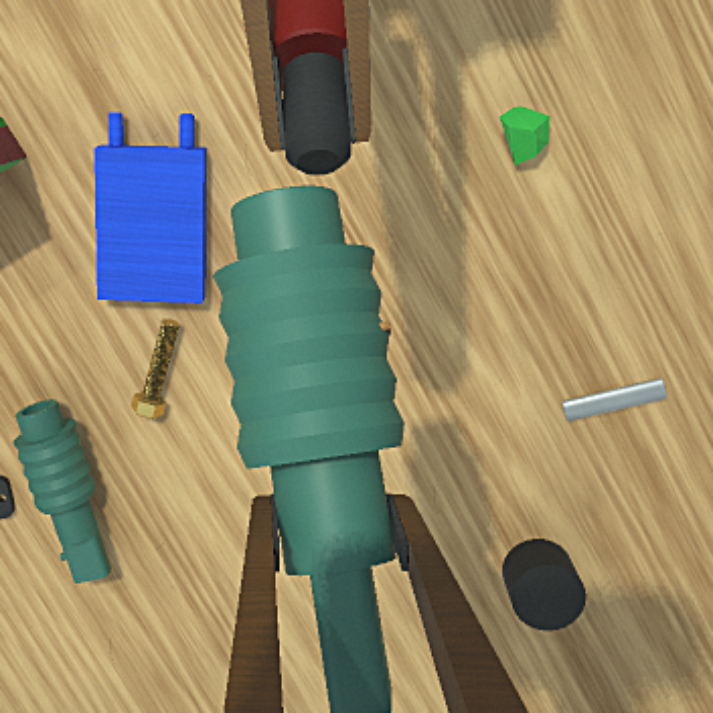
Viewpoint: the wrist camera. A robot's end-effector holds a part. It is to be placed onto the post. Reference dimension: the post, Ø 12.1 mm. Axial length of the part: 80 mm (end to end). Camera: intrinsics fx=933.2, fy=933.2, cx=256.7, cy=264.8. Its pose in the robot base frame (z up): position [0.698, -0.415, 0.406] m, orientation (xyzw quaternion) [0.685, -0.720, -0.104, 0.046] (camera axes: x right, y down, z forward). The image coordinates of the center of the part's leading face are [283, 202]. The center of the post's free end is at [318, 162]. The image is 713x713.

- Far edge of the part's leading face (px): [283, 215]
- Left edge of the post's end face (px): [296, 163]
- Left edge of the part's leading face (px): [230, 210]
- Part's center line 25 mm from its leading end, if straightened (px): [287, 336]
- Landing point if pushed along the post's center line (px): [282, 146]

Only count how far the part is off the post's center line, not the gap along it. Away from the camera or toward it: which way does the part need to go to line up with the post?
away

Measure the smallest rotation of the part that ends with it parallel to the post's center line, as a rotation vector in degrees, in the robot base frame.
[-4, 18, -5]

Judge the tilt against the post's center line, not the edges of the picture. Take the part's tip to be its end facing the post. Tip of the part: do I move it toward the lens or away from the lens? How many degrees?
Away from the lens, 18°

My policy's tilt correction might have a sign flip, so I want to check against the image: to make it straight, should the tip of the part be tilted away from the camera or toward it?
The tip should be tilted away from the camera.

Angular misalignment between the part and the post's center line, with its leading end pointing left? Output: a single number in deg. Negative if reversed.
7

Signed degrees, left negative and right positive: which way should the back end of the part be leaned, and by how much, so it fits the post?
-7°

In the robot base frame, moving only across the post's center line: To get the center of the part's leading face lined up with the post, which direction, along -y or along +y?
-y
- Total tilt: 19 degrees
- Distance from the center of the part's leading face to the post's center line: 8.5 mm
